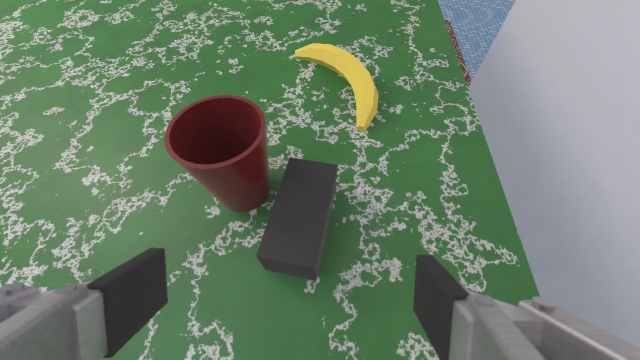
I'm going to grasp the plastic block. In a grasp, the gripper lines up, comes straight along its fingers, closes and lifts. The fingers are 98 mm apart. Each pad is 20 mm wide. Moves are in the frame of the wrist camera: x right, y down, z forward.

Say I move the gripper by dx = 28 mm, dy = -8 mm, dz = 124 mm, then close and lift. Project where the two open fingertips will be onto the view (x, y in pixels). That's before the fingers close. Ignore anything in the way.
(281, 215) and (396, 217)

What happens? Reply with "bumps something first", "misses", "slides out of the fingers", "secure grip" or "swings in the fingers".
bumps something first
